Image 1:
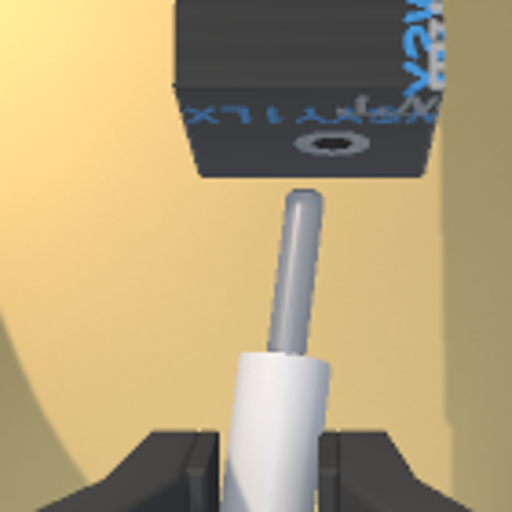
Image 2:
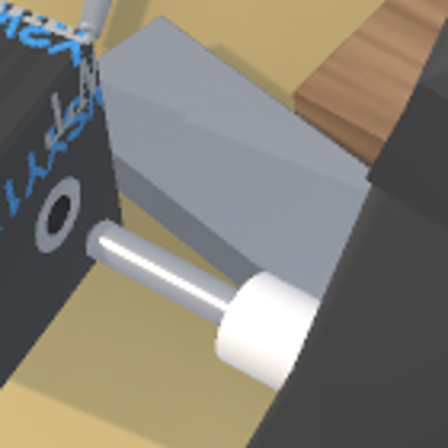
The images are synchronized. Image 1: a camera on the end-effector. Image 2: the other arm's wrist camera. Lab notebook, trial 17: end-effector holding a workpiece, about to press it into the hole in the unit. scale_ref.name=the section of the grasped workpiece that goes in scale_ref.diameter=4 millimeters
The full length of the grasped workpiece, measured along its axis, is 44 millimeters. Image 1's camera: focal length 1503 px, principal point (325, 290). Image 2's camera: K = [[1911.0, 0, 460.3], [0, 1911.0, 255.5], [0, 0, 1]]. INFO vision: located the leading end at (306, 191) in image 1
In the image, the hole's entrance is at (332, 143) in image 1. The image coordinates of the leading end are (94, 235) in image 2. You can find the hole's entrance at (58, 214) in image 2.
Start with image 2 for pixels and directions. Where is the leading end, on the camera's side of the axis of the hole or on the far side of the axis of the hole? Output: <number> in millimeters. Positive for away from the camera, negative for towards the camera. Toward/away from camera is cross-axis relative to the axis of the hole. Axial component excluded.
-4.2

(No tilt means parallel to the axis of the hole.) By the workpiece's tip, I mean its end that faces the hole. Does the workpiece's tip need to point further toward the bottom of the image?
Yes

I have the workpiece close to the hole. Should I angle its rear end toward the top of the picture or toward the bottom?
Top

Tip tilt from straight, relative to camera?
3° away from the camera.

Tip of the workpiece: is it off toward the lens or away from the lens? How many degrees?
Away from the lens, 3°
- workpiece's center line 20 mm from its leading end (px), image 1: (283, 380)
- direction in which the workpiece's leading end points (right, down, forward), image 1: [0.11, -0.97, 0.21]
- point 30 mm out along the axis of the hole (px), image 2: (323, 321)
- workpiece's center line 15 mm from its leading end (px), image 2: (219, 302)
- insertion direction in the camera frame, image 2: [-0.91, -0.35, 0.23]
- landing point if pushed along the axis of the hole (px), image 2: (39, 213)
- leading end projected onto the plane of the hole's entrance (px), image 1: (306, 133)

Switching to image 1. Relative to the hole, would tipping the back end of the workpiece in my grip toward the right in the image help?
Yes

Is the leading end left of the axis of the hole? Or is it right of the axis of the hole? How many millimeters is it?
left, 2.8 mm

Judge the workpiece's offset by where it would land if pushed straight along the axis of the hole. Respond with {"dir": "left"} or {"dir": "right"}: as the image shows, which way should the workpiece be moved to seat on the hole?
{"dir": "right"}
